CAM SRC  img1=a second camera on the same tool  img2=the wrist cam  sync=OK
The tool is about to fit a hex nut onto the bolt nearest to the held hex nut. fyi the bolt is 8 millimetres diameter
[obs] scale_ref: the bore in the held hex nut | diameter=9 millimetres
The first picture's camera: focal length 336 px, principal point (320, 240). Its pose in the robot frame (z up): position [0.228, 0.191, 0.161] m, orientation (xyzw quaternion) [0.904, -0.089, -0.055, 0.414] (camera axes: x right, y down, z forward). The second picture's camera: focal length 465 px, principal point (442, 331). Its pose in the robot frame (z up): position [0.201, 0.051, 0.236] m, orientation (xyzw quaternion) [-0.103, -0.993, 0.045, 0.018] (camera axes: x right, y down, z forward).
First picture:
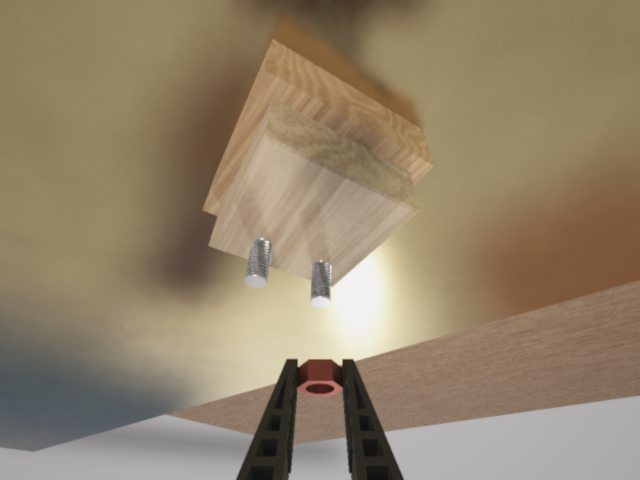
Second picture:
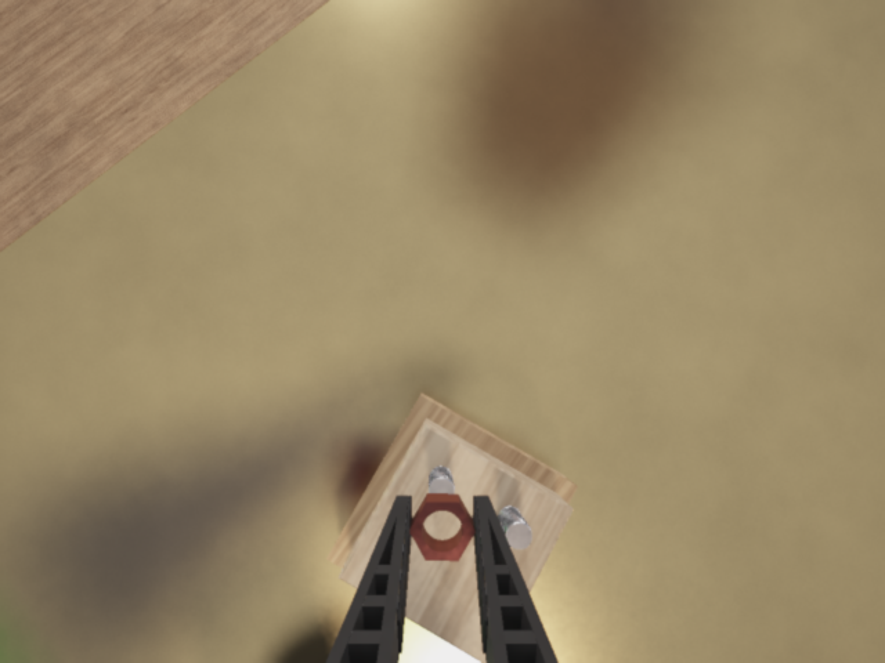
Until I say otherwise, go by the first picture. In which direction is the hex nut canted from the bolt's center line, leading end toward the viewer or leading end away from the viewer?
Away
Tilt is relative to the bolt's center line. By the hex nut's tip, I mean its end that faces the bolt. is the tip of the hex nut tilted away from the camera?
yes
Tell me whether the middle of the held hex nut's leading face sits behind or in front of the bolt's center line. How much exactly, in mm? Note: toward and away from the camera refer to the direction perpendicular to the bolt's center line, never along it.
In front, 1 mm
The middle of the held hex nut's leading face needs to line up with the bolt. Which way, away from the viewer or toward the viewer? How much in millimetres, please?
Away, 1 mm
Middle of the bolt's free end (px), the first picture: (320, 302)
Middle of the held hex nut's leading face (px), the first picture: (320, 367)
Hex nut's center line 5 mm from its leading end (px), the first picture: (320, 383)
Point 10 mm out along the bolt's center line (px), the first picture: (319, 327)
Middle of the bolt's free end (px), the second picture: (441, 491)
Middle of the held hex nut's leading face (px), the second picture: (442, 520)
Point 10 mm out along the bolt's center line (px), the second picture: (442, 500)
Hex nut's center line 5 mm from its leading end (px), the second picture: (442, 528)
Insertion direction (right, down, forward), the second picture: [-0.03, 0.09, 1.00]
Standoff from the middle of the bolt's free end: 24 mm
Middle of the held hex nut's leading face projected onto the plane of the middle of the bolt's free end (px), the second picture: (440, 494)
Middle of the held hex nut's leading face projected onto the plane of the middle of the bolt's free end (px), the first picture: (321, 301)
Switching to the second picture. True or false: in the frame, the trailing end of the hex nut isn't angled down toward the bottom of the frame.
False
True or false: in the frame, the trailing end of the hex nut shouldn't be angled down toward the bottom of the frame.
True
